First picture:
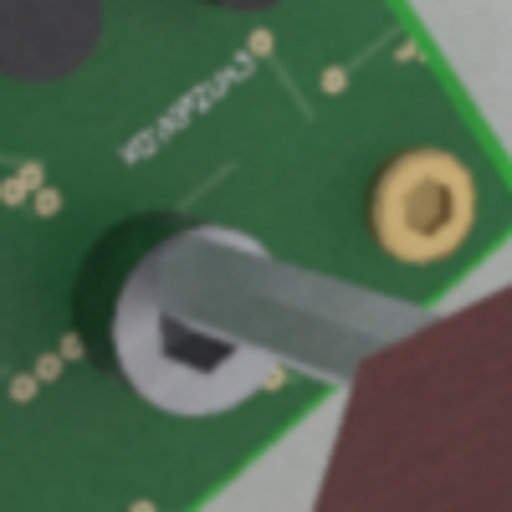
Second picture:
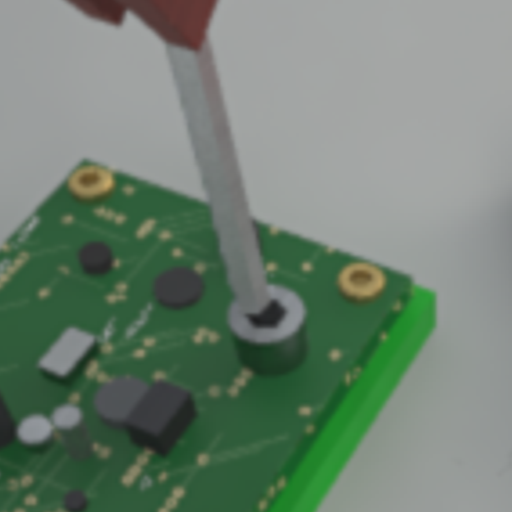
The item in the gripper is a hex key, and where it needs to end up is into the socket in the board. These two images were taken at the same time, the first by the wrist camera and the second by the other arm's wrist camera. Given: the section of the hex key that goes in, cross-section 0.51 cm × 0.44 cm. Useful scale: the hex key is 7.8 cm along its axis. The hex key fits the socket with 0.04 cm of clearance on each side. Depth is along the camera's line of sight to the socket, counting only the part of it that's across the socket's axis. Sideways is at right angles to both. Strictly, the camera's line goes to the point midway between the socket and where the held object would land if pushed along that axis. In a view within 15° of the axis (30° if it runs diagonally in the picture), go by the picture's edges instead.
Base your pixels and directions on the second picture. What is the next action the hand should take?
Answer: Swing the hex key's back end 2° right, pivoting on its tip. Turn it 8° counterclockwise, as seen from its back end. Move the hex key 1.4 mm right and 2.0 mm toward the camera. Then push it straight in.
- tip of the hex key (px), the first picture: x=192, y=280
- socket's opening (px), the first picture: x=204, y=321
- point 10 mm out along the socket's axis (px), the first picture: x=277, y=355
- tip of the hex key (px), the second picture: x=253, y=302
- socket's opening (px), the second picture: x=266, y=313
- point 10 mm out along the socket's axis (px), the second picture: x=256, y=258
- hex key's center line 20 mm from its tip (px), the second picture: x=223, y=184
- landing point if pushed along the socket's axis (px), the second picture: x=253, y=304
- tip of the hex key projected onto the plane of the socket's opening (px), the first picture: x=190, y=280
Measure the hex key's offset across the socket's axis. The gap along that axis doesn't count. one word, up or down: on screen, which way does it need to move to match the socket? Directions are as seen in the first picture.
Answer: down
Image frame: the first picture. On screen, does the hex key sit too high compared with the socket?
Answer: Yes
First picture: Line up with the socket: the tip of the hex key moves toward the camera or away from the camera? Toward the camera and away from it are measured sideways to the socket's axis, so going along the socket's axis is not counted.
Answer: away
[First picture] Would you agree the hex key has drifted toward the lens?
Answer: Yes
